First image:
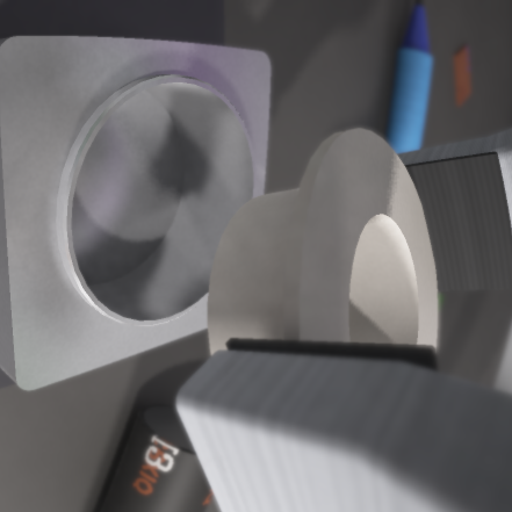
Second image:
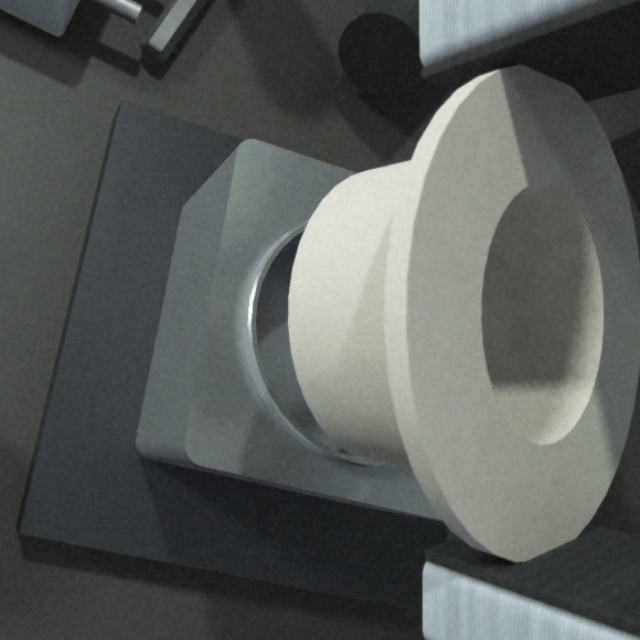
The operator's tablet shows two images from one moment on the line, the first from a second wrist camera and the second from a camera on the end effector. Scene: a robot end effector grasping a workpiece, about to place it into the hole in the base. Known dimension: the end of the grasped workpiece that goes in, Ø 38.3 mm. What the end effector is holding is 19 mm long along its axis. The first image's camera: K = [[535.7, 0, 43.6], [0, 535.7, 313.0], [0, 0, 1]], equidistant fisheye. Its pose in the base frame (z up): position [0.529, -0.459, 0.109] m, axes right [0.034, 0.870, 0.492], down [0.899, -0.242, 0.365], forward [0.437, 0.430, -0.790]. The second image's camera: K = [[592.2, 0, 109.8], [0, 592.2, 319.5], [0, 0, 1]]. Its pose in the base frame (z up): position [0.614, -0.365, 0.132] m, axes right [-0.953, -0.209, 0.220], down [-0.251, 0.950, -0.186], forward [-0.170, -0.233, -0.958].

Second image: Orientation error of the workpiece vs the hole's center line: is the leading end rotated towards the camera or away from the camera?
towards
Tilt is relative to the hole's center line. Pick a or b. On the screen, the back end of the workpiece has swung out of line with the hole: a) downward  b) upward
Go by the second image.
a
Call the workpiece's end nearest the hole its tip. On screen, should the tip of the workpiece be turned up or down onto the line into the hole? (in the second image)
down
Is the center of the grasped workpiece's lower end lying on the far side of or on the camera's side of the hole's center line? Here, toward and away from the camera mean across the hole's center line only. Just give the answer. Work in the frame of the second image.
camera's side
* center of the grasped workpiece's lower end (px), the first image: (283, 314)
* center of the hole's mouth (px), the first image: (175, 206)
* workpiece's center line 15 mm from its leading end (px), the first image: (367, 314)
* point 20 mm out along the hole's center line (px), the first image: (265, 236)
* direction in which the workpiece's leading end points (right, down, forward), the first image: [-0.52, 0.00, 0.85]
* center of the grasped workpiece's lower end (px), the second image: (388, 315)
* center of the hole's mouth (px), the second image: (369, 334)
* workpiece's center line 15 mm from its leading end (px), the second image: (512, 314)
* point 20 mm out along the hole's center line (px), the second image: (458, 311)
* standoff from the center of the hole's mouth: 22.4 mm
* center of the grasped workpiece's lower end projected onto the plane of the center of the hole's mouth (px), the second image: (299, 340)
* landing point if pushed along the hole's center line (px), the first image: (189, 270)
